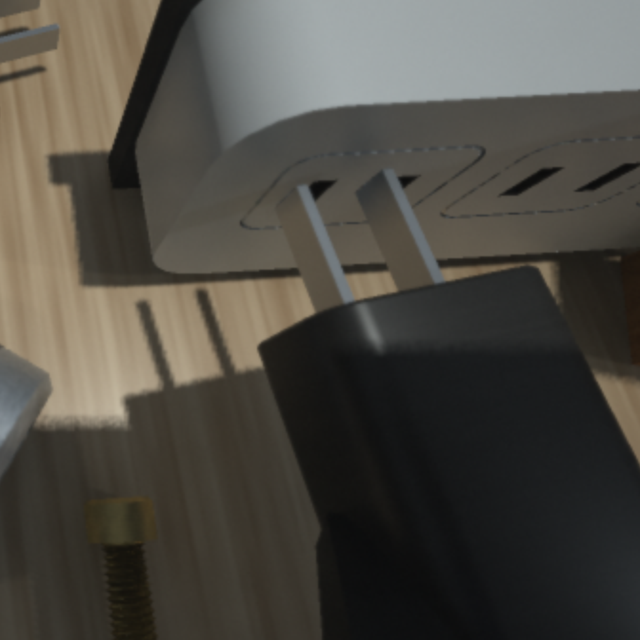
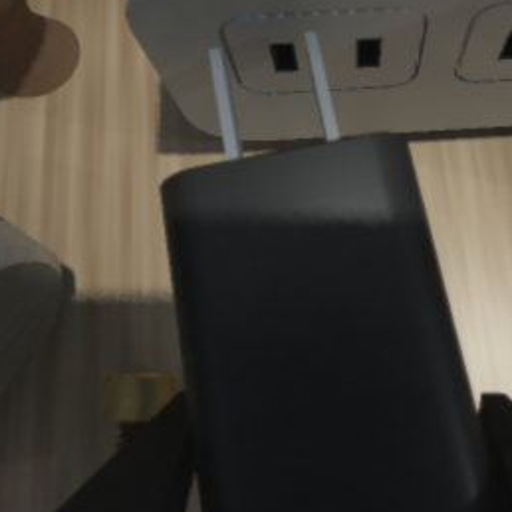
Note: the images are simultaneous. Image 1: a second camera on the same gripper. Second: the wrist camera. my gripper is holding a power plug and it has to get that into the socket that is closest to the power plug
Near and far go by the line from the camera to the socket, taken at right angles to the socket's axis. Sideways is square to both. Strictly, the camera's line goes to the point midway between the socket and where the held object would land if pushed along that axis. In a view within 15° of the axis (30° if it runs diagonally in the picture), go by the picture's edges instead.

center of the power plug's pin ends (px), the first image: (331, 186)
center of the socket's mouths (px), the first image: (351, 192)
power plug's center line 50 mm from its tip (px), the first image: (488, 555)
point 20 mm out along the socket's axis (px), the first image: (386, 313)
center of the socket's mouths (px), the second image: (326, 56)
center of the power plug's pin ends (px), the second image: (264, 50)
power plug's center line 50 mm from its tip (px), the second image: (339, 433)
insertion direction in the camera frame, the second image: [-0.07, -0.95, 0.31]
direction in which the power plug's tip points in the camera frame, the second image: [-0.21, -0.94, 0.28]
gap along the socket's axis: 3.0 mm
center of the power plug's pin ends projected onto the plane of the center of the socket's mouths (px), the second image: (264, 31)
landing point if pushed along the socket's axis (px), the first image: (326, 168)
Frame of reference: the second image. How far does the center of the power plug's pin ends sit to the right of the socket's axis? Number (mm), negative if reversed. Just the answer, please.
-8.7
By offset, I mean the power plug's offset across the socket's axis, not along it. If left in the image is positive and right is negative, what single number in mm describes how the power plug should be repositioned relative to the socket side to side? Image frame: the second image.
-8.7 mm
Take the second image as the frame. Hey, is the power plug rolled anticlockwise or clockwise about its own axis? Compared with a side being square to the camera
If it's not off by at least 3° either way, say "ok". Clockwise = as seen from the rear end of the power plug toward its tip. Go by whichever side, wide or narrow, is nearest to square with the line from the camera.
ok
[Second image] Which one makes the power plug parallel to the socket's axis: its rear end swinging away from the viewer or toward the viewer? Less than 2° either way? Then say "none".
none
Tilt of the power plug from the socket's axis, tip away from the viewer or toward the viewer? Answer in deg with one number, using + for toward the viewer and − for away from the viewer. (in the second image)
1
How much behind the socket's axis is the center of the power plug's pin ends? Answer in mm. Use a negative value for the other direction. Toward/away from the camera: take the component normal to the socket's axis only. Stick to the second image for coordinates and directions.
-7.1
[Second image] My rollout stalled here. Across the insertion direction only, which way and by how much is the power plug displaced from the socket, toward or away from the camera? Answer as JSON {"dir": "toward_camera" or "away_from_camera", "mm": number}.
{"dir": "toward_camera", "mm": 7.1}
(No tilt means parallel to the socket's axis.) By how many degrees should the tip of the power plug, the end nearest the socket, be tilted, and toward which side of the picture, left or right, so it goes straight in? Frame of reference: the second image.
9° to the right
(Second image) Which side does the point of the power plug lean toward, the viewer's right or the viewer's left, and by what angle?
The viewer's left, 9°
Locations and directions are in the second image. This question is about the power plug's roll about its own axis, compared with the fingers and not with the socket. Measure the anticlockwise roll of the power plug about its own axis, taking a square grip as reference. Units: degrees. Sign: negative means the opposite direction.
0
